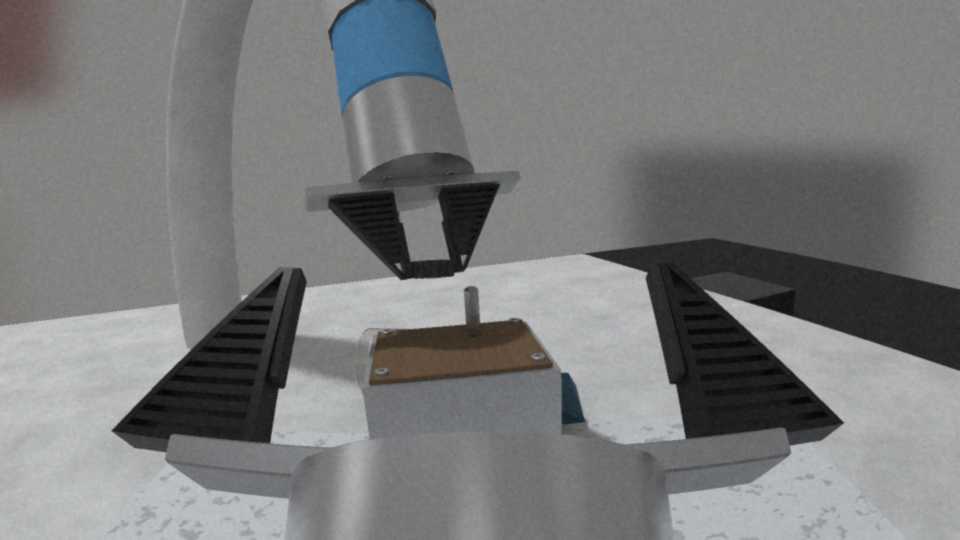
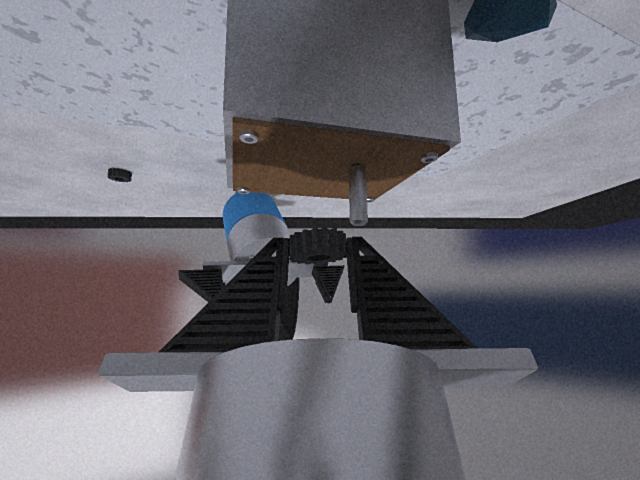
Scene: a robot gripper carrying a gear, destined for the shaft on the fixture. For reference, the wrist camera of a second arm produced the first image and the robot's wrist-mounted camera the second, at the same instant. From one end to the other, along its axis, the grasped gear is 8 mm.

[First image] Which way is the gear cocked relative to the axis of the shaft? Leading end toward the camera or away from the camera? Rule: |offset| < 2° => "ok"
toward
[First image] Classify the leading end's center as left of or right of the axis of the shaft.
left
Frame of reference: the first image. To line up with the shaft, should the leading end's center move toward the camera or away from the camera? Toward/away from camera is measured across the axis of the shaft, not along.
toward
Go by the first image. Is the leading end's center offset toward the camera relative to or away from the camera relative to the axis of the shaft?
away
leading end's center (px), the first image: (433, 277)
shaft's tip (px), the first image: (470, 287)
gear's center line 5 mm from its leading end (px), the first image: (432, 267)
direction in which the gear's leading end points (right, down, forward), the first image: [0.05, 1.00, 0.06]
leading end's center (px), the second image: (317, 236)
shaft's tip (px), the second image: (358, 224)
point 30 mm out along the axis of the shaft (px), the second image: (361, 299)
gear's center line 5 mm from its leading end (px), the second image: (318, 249)
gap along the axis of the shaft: 6.1 mm
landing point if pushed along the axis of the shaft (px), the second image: (317, 221)
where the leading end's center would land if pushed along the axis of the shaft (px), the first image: (433, 288)
